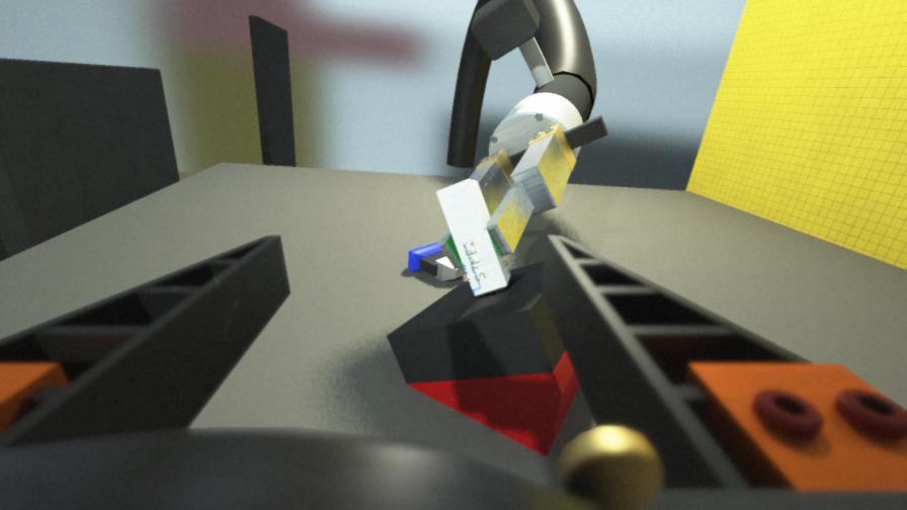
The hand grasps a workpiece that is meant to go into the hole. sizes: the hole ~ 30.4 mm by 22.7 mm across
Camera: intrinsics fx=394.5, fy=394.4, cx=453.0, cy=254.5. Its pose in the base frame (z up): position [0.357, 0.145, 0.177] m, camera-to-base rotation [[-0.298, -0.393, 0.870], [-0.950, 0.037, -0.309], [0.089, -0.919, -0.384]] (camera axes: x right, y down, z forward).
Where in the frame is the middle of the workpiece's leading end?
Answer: (493, 285)
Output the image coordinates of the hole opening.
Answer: (497, 286)
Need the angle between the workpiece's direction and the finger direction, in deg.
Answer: 70
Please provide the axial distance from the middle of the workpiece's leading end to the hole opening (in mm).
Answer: 9.7
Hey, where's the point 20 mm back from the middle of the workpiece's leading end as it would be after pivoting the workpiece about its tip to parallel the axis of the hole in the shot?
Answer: (478, 246)
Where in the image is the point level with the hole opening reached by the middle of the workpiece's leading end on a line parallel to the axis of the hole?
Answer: (501, 304)
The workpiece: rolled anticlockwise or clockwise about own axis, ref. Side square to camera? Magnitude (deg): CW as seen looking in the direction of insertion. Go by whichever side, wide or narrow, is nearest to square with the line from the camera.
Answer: 11° clockwise
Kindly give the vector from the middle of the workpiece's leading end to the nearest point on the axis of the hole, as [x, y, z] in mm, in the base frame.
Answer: [36.2, -14.9, -10.3]
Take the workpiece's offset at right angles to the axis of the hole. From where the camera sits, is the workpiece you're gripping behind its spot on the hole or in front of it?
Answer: In front
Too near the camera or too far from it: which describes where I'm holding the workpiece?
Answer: Too near the camera.
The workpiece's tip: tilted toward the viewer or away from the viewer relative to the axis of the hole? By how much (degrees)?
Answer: 2° toward
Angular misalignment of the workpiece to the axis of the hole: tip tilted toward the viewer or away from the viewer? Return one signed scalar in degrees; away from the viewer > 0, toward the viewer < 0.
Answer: -2
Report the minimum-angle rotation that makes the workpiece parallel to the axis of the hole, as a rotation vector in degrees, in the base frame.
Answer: [-1, -1, 1]
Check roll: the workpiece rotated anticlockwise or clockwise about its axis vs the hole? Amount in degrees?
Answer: 21° anticlockwise
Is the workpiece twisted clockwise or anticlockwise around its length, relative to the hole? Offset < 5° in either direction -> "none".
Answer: anticlockwise
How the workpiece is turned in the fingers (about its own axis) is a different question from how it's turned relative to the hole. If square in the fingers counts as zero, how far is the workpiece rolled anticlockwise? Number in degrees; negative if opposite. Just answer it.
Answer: 21
